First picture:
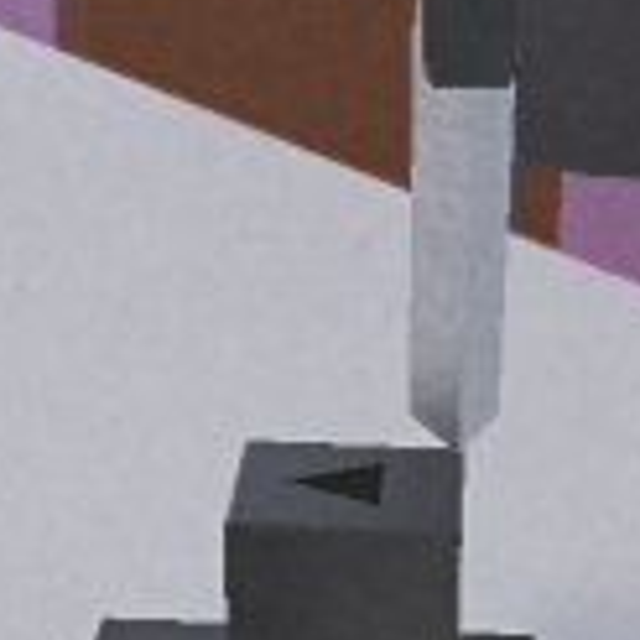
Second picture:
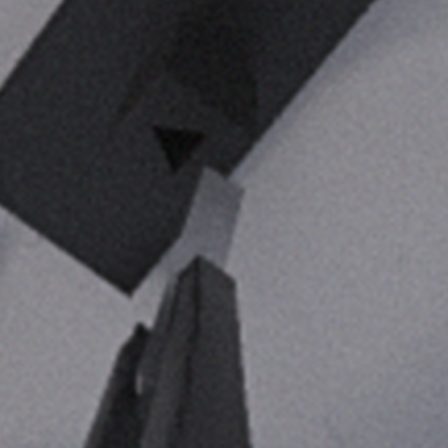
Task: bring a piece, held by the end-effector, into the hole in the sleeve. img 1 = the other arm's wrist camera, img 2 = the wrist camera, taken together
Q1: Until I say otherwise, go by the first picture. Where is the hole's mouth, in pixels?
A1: [349, 482]

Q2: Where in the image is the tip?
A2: [455, 429]

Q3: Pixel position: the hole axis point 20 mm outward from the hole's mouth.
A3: [351, 242]

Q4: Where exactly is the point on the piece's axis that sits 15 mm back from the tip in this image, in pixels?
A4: [461, 261]

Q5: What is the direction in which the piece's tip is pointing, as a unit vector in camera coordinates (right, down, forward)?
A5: [-0.07, 0.75, 0.66]

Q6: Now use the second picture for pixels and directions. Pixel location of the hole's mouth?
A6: [177, 145]

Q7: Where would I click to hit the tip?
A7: [218, 186]

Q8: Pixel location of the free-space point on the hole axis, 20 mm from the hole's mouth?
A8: [168, 189]

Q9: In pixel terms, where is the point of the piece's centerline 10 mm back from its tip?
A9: [208, 218]

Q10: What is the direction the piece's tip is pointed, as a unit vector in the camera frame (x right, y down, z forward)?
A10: [0.10, -0.50, 0.86]

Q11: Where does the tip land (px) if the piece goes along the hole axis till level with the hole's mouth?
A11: [219, 175]

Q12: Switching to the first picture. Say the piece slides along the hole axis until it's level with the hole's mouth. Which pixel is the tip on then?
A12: [453, 487]

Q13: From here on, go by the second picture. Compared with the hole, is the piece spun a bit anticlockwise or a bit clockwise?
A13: clockwise

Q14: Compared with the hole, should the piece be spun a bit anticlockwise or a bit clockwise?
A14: anticlockwise

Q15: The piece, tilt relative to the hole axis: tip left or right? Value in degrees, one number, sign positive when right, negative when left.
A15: 4.8

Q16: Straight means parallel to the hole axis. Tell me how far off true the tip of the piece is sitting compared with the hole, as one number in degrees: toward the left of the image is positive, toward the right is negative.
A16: -4.8°

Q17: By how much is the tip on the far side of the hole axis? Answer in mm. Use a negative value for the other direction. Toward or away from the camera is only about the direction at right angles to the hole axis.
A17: 4

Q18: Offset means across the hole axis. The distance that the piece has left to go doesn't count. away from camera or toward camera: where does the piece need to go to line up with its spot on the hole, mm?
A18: toward camera, 4 mm

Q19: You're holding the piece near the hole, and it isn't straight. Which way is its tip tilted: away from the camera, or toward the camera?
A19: toward
